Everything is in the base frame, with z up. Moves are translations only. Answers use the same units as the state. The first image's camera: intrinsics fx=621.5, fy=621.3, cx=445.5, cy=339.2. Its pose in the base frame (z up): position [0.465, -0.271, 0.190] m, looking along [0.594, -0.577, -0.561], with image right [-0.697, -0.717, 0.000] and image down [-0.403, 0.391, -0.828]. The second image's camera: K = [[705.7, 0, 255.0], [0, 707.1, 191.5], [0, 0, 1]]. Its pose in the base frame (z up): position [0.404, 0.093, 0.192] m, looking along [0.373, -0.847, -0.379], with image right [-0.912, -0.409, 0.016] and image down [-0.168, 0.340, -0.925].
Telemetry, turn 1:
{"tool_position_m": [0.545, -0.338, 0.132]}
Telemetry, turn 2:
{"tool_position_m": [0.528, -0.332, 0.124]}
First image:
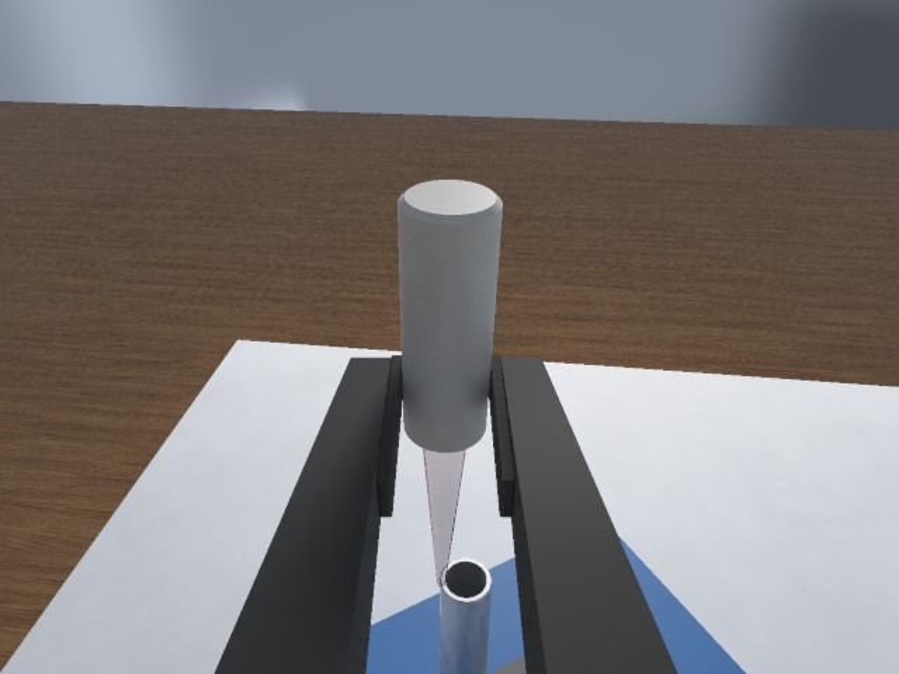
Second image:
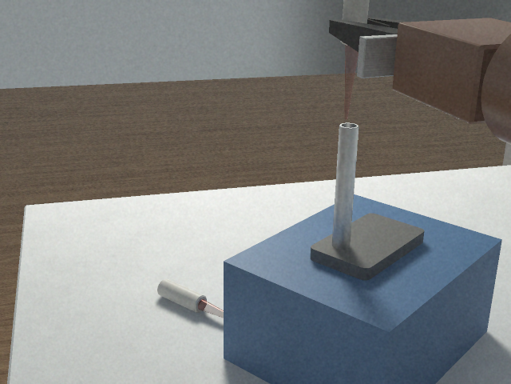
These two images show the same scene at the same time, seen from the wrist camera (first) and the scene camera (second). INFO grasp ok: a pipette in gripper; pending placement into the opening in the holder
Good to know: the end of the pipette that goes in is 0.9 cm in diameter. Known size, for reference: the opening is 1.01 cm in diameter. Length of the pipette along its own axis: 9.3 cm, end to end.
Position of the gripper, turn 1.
[0.545, -0.338, 0.132]
